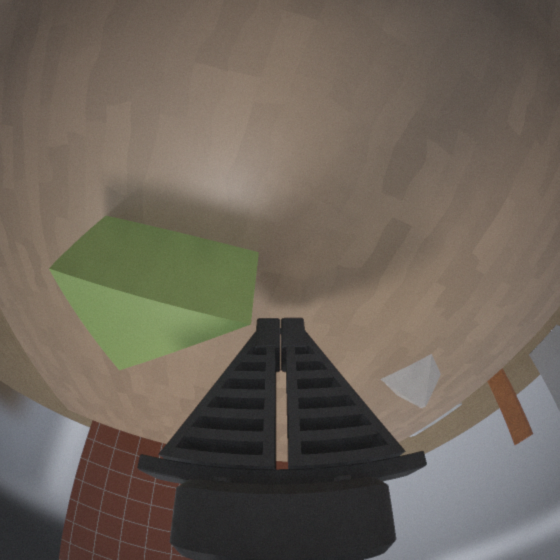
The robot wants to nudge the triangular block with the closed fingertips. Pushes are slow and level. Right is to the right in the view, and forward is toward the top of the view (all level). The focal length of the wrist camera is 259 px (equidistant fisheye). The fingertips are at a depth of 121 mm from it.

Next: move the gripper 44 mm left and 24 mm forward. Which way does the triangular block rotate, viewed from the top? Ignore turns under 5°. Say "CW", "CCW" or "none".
CCW
